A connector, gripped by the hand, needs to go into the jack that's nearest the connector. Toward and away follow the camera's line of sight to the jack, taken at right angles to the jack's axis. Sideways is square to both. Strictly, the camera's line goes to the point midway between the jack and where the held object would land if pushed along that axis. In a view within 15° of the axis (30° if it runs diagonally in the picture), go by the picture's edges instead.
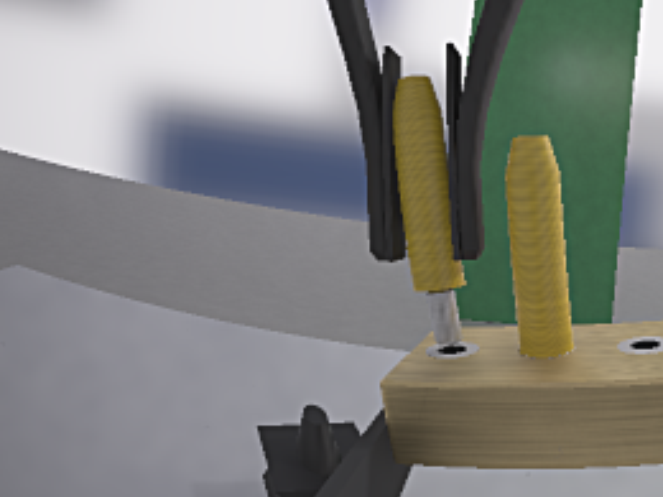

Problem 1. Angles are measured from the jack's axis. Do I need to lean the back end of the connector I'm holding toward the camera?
Yes.
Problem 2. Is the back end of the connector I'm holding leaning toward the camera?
No.
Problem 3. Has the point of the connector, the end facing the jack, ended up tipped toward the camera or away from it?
Toward the camera
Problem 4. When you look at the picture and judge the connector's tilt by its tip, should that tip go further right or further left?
The tip should go further left.
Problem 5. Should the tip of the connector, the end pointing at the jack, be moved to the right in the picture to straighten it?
No
